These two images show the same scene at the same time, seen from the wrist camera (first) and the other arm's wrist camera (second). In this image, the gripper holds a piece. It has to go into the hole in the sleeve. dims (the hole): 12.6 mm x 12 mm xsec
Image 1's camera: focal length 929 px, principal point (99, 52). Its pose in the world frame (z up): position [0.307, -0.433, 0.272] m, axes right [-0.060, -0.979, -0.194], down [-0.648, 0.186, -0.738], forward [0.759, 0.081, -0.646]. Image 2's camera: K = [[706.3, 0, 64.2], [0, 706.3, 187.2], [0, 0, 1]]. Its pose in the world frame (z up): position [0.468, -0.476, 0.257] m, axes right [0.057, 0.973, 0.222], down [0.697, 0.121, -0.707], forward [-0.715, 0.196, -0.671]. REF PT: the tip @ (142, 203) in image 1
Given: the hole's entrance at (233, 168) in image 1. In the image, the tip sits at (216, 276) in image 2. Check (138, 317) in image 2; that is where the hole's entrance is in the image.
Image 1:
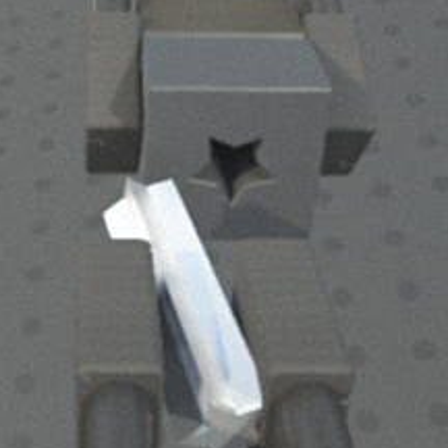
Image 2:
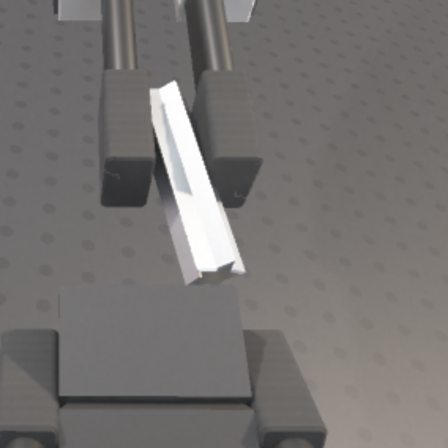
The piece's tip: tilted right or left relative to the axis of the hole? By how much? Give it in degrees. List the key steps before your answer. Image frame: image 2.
Tip at (216, 276)
30 mm back along its center line: (172, 138)
If it were straight, that would be at (199, 136)
The difference has a component of 27.0 px left
At about 5.2 px/mm, that's 27.0 / 5.2 = 5.2 mm
Its back end leans asin(5.2 / 30) = 10° that way, so its tip points right
Answer: right, 10°

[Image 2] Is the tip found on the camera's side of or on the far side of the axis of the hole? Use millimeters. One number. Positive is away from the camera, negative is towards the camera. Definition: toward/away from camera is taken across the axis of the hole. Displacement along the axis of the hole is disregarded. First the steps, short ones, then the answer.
Image 2: tip at (216, 276), hole at (138, 317)
Image 1: tip at (142, 203), hole at (233, 168)
Let g be the gap along the axis, d the offset away from image 2's camera, and s the offset to the right in image 2
s ≈ 13.6 mm
In image 2 it looks 6.3 mm out along the axis: 0.93 g - 0.36 d + 0.02 s = 6.3
In image 1 it looks 1.9 mm out along the axis: 0.57 g + 0.73 d - 0.37 s = 1.9
Solving: g = 7.8 mm, d = 3.4 mm
Answer: 3.4

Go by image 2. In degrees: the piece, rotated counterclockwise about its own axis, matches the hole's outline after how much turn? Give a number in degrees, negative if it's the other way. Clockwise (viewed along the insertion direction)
10
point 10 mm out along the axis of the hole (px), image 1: (243, 209)
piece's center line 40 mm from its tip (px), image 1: (229, 430)
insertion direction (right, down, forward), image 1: [-0.01, -0.45, 0.89]
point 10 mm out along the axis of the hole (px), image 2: (135, 262)
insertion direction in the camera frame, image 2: [0.00, 0.85, -0.53]
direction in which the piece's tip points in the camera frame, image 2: [0.18, 0.83, -0.52]
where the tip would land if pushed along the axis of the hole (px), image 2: (221, 319)
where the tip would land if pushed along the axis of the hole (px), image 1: (139, 172)

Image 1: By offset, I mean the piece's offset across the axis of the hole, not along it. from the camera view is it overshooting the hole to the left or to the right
to the left

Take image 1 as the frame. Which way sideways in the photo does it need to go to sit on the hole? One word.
right
